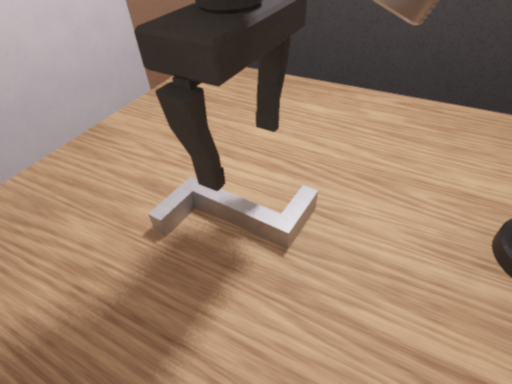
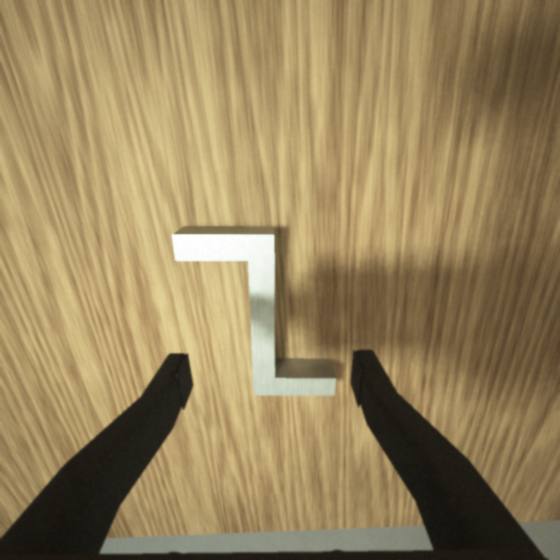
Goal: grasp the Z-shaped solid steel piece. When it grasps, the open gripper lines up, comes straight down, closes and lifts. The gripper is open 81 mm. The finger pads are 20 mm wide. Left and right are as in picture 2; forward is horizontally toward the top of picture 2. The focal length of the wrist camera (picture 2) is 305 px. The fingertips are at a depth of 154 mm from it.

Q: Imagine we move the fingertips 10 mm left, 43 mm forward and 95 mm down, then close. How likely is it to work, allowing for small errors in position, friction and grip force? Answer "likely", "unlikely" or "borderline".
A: unlikely

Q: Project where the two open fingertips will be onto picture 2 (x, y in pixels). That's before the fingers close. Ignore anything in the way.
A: [206, 238] and [315, 236]

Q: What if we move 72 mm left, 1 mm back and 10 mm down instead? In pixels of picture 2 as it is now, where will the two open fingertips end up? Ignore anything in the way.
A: [63, 359] and [213, 356]

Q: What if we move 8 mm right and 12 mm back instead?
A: [208, 388] and [364, 386]

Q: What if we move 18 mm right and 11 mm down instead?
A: [229, 355] and [379, 353]

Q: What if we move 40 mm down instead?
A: [208, 327] and [337, 324]

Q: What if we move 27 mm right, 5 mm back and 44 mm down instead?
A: [252, 330] and [378, 328]

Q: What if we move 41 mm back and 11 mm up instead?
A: [194, 445] and [349, 443]

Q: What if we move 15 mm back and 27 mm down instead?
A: [206, 359] and [339, 357]

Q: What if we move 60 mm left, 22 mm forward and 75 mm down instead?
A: [131, 274] and [246, 272]
